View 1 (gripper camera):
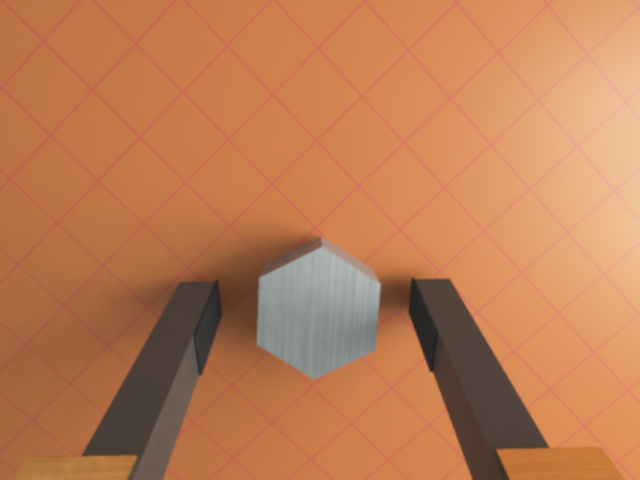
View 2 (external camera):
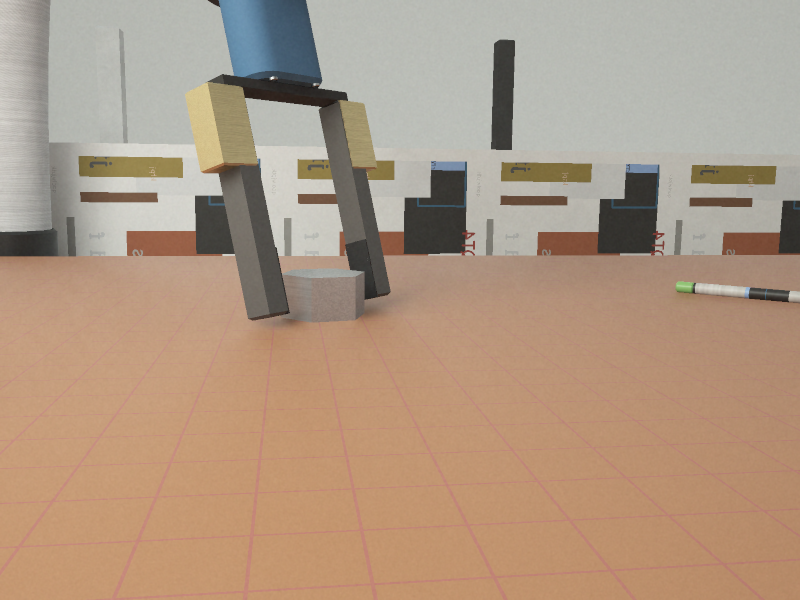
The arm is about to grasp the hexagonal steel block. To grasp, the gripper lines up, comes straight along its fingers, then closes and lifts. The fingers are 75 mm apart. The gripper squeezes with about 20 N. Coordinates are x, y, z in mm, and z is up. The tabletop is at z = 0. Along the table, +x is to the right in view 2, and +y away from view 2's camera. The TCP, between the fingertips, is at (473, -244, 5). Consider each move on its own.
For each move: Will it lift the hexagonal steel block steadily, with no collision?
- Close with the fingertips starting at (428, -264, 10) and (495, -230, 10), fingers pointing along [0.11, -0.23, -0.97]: Yes.
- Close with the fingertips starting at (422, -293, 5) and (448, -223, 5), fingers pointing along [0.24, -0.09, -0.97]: No.
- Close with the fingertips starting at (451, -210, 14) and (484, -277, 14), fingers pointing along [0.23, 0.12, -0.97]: Yes.
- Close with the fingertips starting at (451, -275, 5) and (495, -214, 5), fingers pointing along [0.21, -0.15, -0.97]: Yes.
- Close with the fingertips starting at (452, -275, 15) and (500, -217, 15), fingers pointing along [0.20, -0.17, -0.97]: Yes.
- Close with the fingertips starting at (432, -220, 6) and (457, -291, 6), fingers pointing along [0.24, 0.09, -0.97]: No.
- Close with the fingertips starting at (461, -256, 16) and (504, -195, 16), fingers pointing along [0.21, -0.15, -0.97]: No.
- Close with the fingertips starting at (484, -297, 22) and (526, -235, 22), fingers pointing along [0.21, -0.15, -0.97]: No.
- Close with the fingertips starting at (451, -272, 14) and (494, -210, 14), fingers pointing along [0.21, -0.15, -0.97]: Yes.
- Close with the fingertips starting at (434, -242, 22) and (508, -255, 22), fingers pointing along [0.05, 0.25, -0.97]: Yes.
